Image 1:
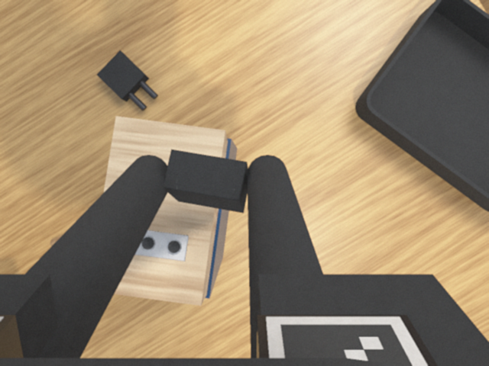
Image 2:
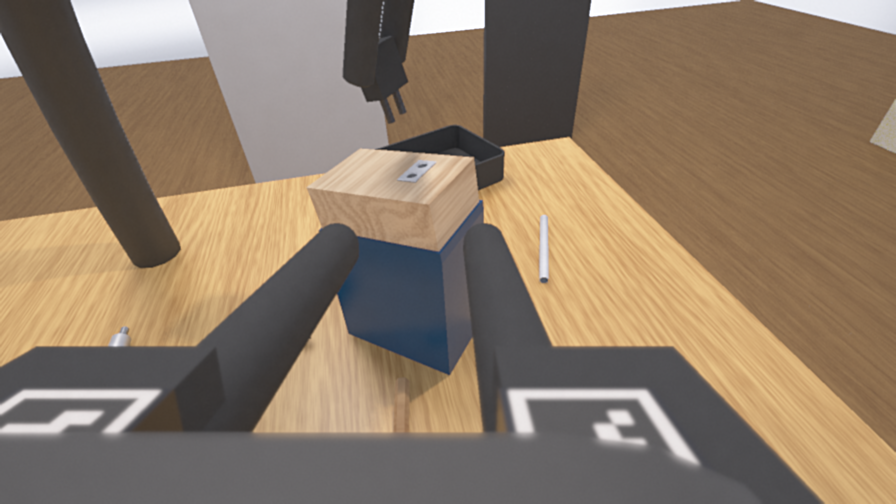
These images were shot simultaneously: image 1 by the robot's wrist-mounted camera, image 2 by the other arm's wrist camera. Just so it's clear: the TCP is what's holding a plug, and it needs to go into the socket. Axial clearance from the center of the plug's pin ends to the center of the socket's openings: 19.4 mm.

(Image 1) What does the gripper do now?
Tilt the plug's tail end 3 degrees to the right and 8 degrees toward the bottom of the picture, pivoting on its tip. Twist it 3 degrees anticlockwise, as seen from its tail end. Move the plug 27.4 mm to the left and 20.3 mm toward the bottom of the picture. Then guide it straight in.
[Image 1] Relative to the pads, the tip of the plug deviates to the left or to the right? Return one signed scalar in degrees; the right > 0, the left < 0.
3
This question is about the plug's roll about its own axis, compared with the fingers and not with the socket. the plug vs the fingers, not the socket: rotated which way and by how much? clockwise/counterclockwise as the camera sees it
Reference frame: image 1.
clockwise, 11°
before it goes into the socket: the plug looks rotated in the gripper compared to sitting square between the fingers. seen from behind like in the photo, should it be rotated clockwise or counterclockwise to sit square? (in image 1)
counterclockwise
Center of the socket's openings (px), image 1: x=160, y=245
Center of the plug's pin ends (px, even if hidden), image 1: x=218, y=198
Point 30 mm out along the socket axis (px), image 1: x=145, y=249
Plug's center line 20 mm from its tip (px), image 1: x=212, y=188
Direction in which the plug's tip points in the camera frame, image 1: [0.05, 0.22, 0.97]
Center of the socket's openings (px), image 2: x=417, y=169
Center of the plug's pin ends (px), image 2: x=397, y=117
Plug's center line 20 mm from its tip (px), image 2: x=384, y=83
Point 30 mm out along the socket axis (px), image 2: x=405, y=116
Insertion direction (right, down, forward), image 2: [0.15, 0.79, 0.59]
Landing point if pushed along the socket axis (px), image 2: x=404, y=148
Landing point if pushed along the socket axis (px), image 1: x=221, y=200
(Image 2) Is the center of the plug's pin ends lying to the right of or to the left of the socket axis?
Left
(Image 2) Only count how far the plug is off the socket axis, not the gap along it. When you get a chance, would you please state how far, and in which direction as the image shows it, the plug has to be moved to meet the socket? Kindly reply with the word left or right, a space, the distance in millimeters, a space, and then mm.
right 4.5 mm
